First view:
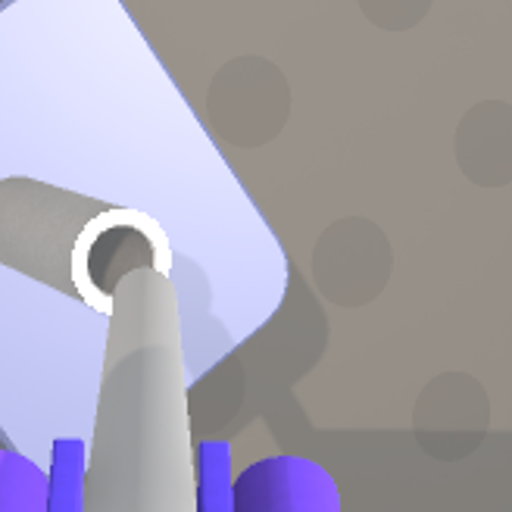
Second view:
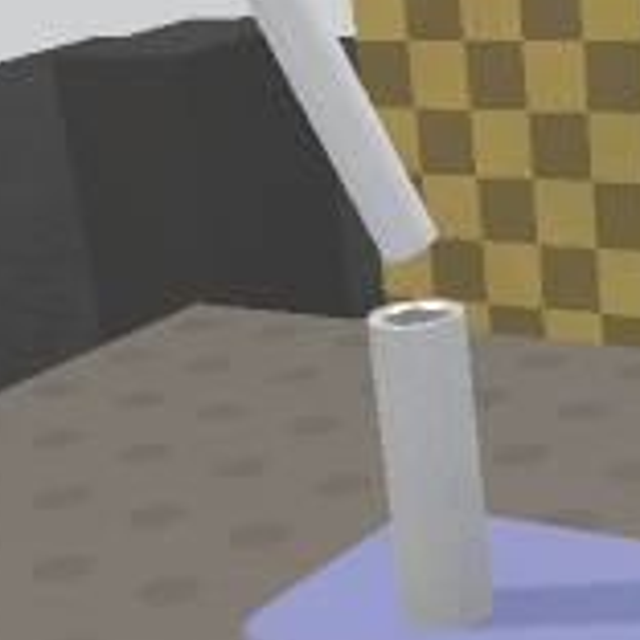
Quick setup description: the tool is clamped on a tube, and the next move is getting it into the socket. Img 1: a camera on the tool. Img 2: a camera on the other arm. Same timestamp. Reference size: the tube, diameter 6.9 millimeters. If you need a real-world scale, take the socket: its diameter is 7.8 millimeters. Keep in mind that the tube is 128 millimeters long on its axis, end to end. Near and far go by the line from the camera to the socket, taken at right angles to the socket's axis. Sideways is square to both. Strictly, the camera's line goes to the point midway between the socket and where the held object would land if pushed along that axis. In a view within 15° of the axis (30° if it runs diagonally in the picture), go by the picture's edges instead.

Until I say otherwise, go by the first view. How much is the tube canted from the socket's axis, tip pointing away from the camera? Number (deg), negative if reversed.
20
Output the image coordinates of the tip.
[144, 299]
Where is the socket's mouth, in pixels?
[121, 261]
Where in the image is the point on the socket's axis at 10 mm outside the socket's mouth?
[154, 274]
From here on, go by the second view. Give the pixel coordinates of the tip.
[410, 245]
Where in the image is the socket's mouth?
[415, 314]
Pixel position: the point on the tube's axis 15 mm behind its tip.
[351, 133]
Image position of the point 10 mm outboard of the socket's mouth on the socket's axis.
[406, 232]
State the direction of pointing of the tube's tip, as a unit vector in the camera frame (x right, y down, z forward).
[0.44, 0.76, 0.47]
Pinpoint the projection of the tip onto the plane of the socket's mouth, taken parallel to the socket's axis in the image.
[418, 320]
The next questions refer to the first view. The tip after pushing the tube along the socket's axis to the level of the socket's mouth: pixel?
[115, 287]
